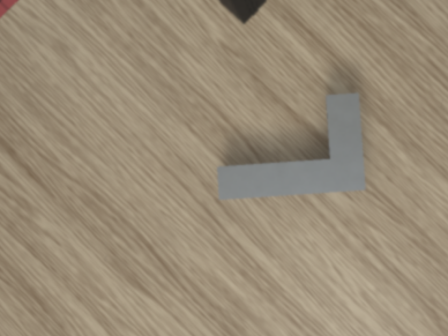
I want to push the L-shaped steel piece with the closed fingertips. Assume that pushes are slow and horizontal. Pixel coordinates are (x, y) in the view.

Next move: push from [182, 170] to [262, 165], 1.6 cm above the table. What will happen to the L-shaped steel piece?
It slides along with almost no turn.
